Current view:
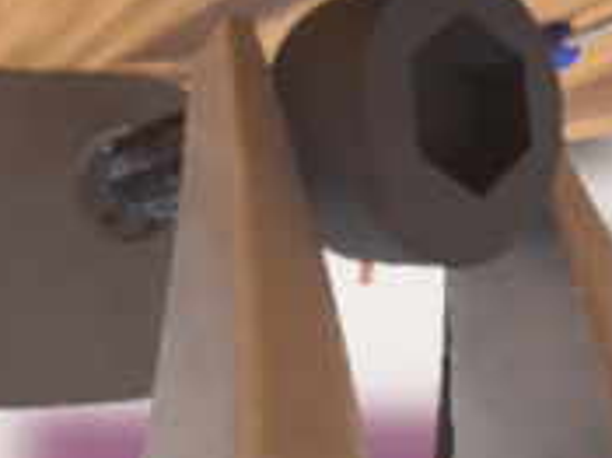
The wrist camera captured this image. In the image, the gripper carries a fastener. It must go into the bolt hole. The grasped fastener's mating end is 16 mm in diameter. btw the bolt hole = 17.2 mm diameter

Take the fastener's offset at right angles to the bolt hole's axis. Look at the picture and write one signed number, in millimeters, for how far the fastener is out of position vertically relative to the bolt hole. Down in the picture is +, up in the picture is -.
-2.3 mm
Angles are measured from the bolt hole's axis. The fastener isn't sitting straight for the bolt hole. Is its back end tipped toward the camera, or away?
Toward
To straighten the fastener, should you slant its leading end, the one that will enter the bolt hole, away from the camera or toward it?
toward
